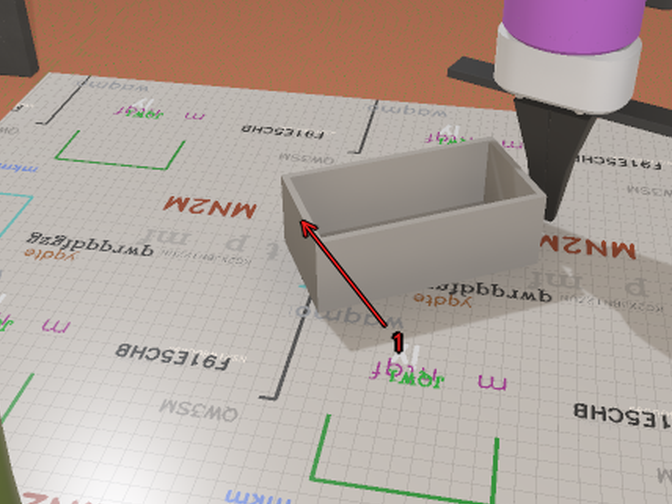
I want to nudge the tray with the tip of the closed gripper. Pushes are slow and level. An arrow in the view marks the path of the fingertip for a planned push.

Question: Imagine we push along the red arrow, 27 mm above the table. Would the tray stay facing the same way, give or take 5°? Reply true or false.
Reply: false
